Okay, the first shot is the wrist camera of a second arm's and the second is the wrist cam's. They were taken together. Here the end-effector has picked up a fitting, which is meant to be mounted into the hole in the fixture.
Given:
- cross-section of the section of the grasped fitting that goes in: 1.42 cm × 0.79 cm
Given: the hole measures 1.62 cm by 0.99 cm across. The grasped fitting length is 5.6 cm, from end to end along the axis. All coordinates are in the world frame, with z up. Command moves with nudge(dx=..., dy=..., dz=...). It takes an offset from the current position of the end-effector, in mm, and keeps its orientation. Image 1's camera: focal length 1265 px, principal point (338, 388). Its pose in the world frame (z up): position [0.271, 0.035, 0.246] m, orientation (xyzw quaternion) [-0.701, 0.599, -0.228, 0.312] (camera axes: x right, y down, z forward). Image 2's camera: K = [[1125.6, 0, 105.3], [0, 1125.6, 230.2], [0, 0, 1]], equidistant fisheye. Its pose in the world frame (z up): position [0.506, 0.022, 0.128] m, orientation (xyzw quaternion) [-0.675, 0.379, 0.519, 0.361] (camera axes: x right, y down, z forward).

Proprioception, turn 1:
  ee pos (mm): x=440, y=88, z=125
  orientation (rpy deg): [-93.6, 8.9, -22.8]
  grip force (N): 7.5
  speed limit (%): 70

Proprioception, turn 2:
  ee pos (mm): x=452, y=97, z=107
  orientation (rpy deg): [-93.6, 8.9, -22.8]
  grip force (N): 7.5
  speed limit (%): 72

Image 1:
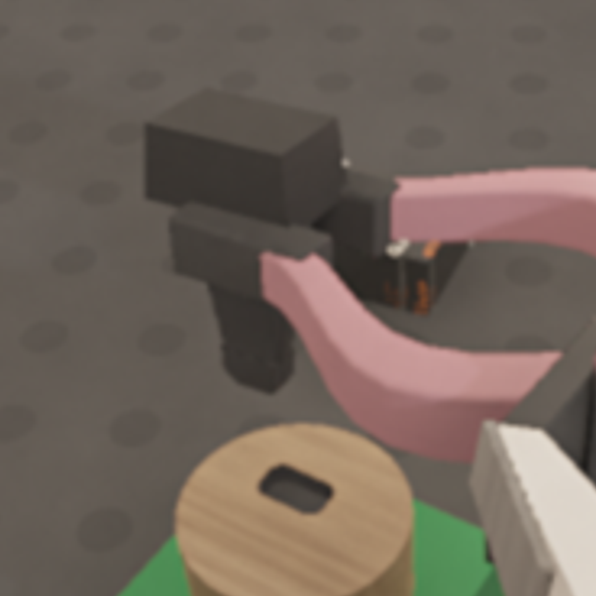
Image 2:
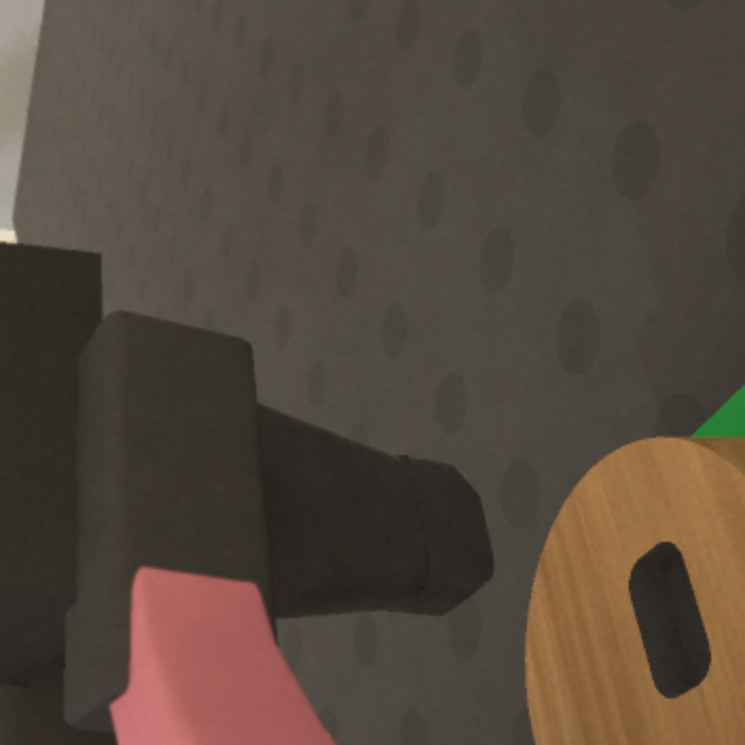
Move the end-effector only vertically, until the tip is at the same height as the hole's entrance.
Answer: nudge(dx=0, dy=0, dz=-24)

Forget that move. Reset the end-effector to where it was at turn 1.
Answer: nudge(dx=-12, dy=-9, dz=18)

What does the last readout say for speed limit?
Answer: 72%
